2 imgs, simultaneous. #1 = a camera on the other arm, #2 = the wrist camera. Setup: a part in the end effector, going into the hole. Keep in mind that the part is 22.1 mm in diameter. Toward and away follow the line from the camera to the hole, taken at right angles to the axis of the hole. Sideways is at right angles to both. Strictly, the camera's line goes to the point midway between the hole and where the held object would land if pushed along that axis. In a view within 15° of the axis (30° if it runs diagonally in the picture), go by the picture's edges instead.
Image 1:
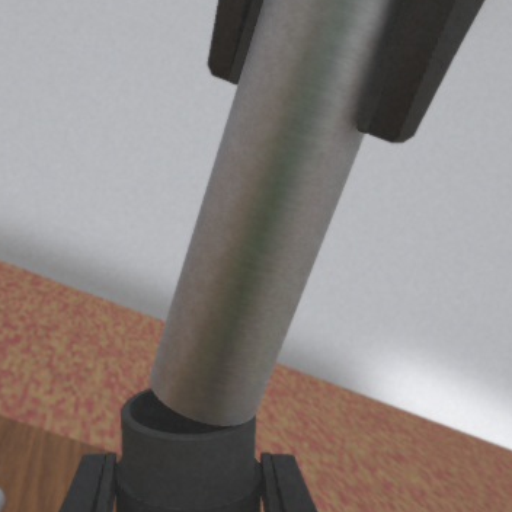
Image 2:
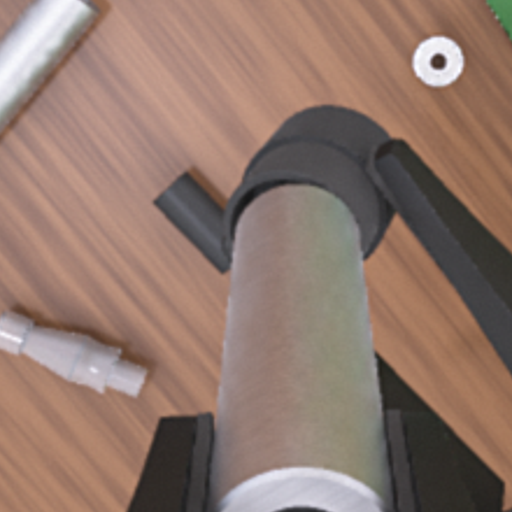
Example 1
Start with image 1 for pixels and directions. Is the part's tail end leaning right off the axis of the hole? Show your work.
Tip at (203, 390)
50 mm back along its center line: (289, 143)
If it were straight, that would be at (205, 126)
The difference has a component of 81.1 px right
At about 5.85 px/mm, that's 81.1 / 5.85 = 13.9 mm
Its tail end leans asin(13.9 / 50) = 16° that way, so its tip points left
Final answer: Yes
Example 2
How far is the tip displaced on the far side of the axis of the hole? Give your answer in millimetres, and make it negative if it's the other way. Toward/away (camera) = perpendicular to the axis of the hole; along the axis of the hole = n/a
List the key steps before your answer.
Image 1: tip at (203, 390), hole at (188, 407)
Image 2: tip at (297, 241), hole at (290, 238)
Let g be the gap along the axis, d the offset away from image 1's camera, and s the offset to the right in image 1
s ≈ 2.9 mm
In image 1 it looks 3.3 mm out along the axis: 0.91 g + 0.41 d = 3.3
In image 2 it looks 1.3 mm across the axis (right is positive): -0.9 d + 0.43 s = 1.3
Solving: g = 3.7 mm, d = -0.1 mm
Final answer: -0.1
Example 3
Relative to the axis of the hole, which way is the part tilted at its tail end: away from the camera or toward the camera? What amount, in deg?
9° toward
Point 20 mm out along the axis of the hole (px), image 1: (188, 310)
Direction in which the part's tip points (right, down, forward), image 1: [-0.28, 0.87, 0.40]
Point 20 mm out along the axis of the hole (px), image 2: (252, 293)
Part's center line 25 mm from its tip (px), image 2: (298, 313)
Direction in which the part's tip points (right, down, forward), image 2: [-0.02, -0.41, 0.91]
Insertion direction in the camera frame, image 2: [0.30, -0.42, 0.86]
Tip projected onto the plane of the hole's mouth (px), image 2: (303, 232)
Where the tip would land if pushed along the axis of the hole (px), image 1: (203, 407)
